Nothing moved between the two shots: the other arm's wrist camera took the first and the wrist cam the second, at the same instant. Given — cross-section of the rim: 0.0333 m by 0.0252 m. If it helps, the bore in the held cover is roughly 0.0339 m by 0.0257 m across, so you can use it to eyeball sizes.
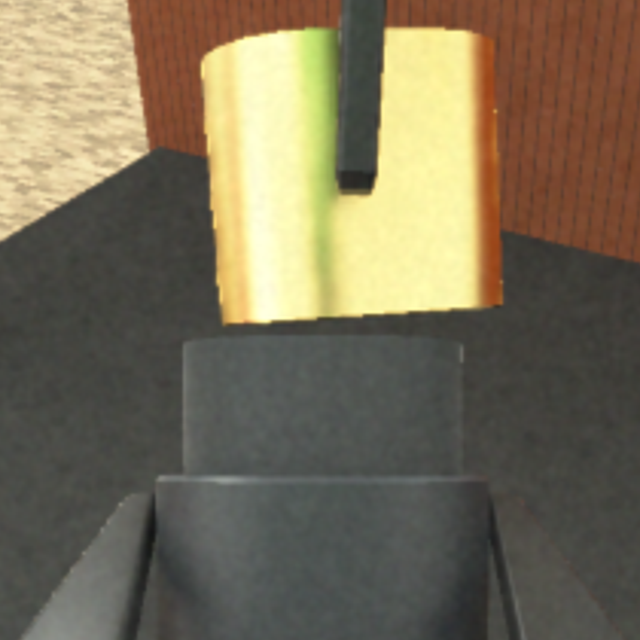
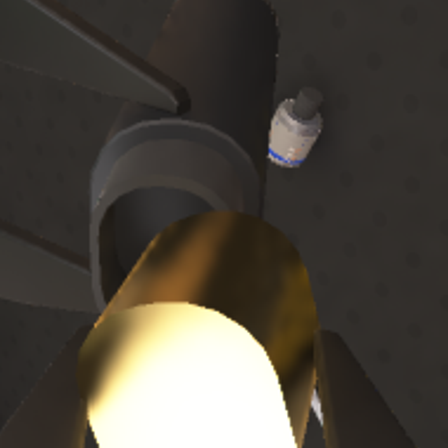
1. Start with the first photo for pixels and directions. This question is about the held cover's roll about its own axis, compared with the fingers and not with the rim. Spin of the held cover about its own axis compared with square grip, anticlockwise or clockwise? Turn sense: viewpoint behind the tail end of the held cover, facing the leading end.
Anticlockwise
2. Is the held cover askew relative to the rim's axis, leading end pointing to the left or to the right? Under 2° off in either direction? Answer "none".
Right
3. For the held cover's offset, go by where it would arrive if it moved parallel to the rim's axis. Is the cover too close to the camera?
No.
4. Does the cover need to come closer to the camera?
Yes.
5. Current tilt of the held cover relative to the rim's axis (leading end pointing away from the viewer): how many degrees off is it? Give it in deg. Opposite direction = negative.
+7
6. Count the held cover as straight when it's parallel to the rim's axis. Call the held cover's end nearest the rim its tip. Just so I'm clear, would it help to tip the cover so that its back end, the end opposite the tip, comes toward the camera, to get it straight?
No
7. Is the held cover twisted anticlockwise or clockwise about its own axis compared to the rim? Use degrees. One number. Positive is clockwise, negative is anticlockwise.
-18
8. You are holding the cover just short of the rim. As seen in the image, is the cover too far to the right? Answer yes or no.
Yes
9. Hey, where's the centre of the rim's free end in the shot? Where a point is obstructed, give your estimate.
[322, 346]
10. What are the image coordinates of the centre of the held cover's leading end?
[362, 316]
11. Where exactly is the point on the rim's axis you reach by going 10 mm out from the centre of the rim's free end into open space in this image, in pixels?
[322, 262]
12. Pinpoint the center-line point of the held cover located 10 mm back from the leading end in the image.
[358, 237]
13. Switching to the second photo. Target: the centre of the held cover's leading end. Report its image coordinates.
[231, 313]
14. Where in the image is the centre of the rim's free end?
[163, 266]
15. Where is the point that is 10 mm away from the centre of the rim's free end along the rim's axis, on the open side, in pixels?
[155, 297]
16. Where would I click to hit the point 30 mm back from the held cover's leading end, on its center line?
[189, 413]
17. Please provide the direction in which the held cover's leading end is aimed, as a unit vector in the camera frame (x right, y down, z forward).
[0.24, -0.51, 0.83]
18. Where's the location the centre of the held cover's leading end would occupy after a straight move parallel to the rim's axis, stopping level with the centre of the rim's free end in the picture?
[233, 297]
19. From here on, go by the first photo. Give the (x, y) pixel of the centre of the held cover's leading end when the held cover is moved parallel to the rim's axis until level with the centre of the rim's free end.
[362, 355]
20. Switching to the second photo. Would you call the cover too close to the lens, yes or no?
No
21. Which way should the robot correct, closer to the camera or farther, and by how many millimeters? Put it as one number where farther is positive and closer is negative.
-3 mm
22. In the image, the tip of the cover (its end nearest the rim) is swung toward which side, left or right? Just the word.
right
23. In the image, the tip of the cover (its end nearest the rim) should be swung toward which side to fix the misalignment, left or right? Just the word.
left
